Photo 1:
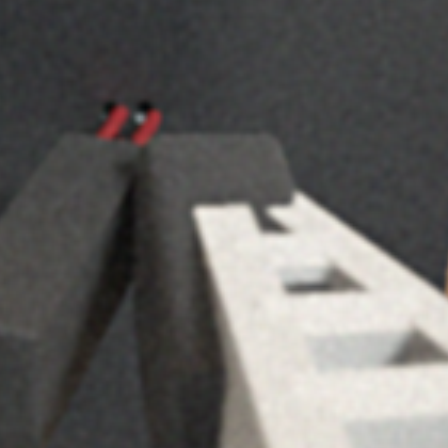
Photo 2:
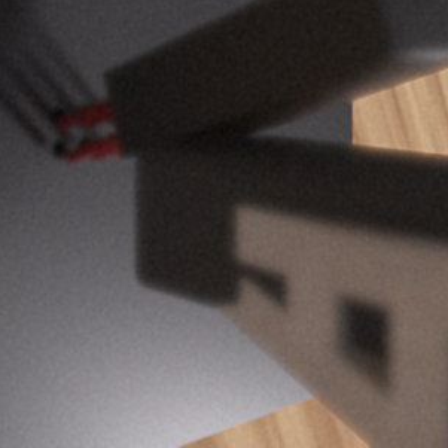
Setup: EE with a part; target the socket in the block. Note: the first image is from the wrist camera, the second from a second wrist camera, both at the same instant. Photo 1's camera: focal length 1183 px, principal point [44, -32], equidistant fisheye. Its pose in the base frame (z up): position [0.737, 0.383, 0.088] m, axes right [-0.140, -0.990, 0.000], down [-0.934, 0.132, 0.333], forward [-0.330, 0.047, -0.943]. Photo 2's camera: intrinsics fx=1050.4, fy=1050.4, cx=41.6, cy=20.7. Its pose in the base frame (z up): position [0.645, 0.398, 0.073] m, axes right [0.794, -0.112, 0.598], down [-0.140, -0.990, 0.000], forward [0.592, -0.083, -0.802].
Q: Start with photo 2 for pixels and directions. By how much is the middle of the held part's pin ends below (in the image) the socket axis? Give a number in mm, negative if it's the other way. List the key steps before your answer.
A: Leading end at [91, 138], socket at [85, 129]
Gap along the axis ≈ 0.8 mm
Pushed straight in, it lands at [85, 137]
Its miss has a component of 8.3 px toward the bottom of the picture
Scale that way ≈ 12.95 px/mm
Offset = 8.3 / 12.95 = 0.6 mm
Final answer: 0.6
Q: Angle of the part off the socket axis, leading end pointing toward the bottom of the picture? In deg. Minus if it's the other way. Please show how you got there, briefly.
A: Leading end at [91, 138]
30 mm back along its center line: [421, 6]
If it were straight, that would be at [444, 188]
The difference has a component of 178.2 px toward the top of the picture
At about 18.19 px/mm, that's 178.2 / 18.19 = 9.8 mm
Its tail end leans asin(9.8 / 30) = 19° that way, so its leading end points toward the bottom of the picture
Final answer: 19
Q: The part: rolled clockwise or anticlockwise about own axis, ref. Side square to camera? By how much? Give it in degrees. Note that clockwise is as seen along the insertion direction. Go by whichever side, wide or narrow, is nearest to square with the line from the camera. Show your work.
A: Across its leading end, its midline runs from [87, 118] to [96, 159]
Square to the camera, that would run from [83, 118] to [99, 158]
So it's rolled about 13° clockwise
Final answer: Clockwise, 13 degrees
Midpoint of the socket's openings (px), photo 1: [126, 141]
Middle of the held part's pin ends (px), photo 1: [136, 145]
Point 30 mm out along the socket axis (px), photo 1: [161, 402]
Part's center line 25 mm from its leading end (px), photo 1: [19, 335]
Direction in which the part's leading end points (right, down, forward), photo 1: [0.33, -0.30, 0.89]
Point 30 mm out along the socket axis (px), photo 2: [431, 174]
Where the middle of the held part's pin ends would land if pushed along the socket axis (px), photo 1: [135, 140]
